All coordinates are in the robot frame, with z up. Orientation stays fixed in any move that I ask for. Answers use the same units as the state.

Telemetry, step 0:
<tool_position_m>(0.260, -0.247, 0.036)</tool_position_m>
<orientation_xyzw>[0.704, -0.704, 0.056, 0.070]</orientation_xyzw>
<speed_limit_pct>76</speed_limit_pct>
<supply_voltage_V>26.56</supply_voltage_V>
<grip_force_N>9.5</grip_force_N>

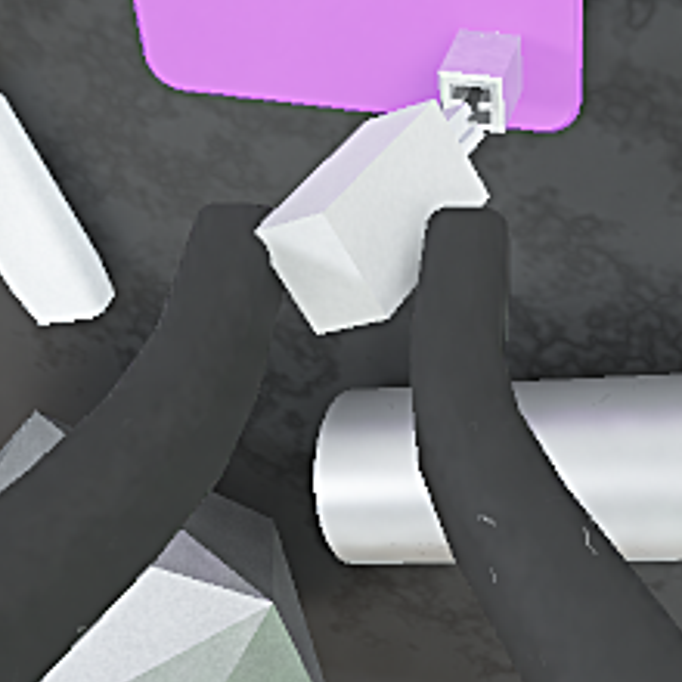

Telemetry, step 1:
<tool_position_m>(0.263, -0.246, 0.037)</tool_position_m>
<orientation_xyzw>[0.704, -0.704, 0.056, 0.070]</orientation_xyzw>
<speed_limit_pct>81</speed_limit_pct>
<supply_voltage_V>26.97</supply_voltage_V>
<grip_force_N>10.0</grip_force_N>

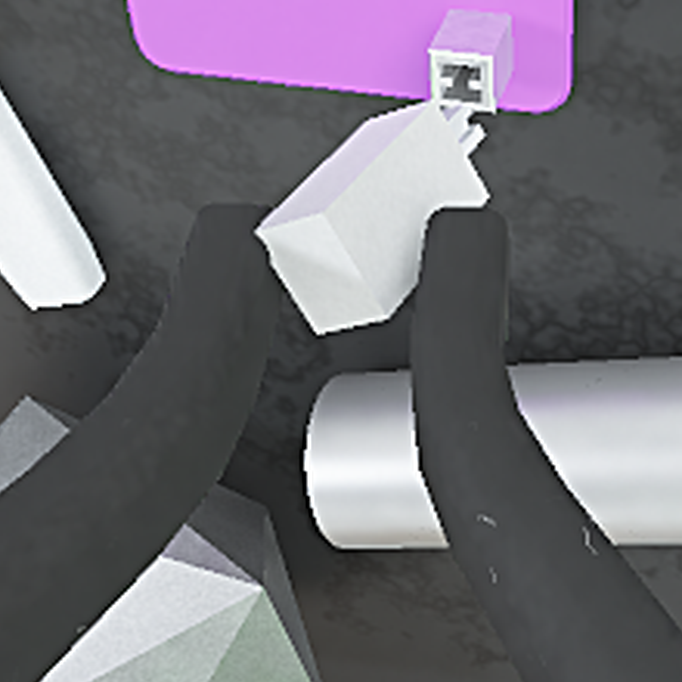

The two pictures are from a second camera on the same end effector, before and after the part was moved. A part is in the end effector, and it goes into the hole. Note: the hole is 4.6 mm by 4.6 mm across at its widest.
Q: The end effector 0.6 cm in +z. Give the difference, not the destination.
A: (0.000, 0.000, 0.006)
